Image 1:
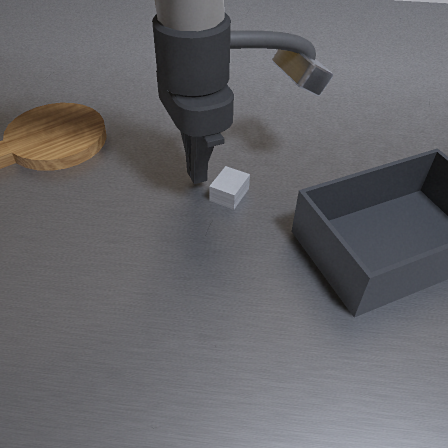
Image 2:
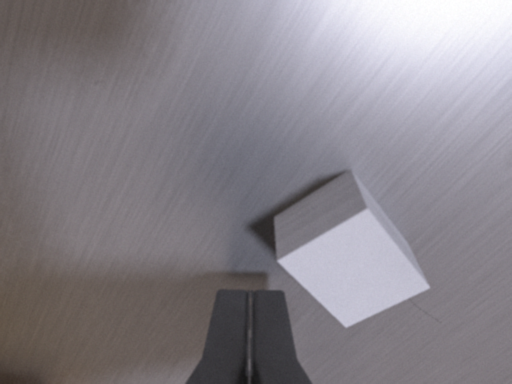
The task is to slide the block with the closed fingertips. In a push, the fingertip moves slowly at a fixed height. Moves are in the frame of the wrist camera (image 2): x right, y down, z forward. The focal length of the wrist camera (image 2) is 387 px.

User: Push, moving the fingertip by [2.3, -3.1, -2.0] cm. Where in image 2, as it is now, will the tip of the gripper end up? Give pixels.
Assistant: [336, 211]

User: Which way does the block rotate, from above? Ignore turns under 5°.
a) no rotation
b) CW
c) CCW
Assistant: b

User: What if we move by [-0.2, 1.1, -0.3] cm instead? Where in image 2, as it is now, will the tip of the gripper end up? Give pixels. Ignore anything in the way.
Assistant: [244, 342]
